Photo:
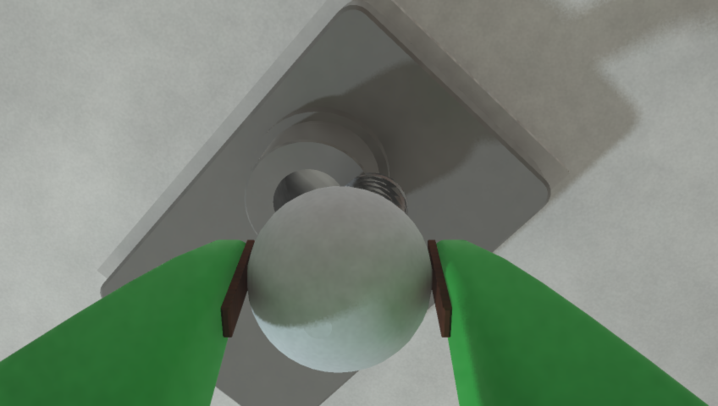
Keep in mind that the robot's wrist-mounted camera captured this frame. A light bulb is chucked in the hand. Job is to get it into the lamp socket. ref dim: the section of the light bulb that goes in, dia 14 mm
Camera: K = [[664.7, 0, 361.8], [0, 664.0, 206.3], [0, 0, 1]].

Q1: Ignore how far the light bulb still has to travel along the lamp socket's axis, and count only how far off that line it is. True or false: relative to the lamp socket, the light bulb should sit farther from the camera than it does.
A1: True
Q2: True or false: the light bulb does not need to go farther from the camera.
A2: False
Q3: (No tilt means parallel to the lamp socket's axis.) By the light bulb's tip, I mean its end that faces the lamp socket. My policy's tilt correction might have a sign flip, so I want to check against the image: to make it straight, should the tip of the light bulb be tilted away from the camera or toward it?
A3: The tip should be tilted away from the camera.
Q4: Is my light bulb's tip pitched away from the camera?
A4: No.
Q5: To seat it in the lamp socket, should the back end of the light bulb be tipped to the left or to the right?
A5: right
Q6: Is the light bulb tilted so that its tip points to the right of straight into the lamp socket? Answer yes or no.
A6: yes
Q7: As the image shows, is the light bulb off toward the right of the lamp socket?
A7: Yes
